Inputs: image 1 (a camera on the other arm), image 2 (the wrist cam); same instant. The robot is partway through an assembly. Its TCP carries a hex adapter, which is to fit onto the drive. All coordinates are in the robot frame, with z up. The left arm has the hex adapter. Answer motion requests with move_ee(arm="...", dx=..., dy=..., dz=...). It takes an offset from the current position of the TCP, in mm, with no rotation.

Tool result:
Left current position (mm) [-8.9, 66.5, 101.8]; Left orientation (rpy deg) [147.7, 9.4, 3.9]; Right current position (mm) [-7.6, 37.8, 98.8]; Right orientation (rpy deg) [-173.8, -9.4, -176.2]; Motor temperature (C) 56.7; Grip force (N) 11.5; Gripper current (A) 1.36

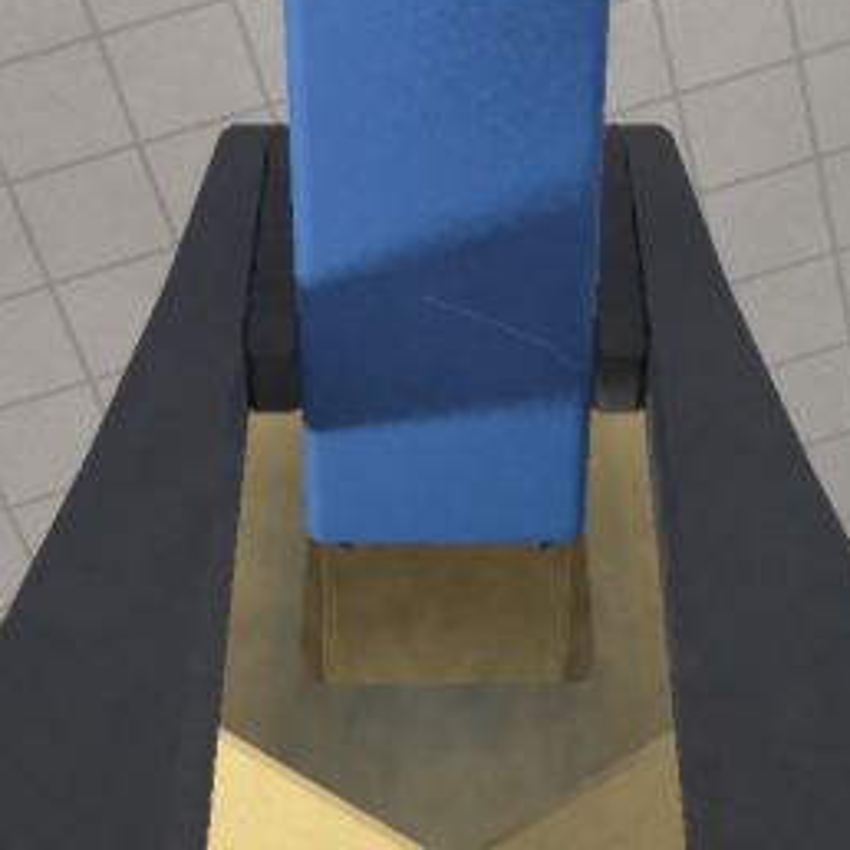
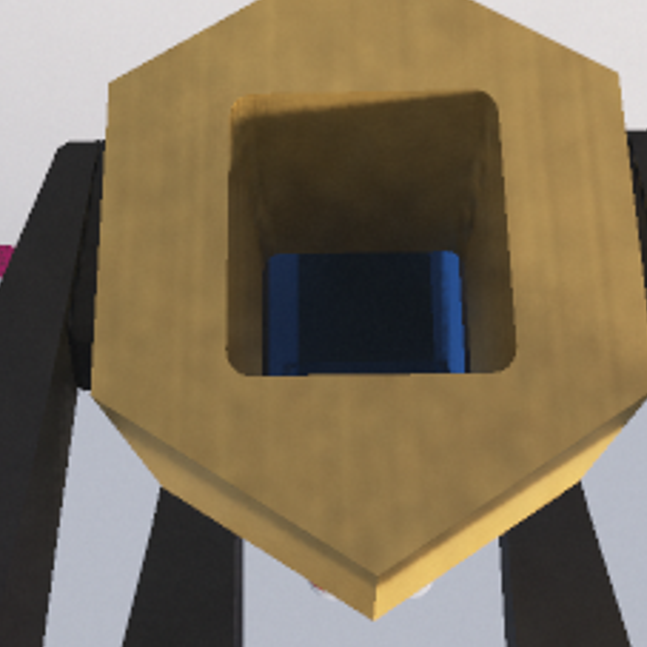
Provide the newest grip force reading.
11.5 N
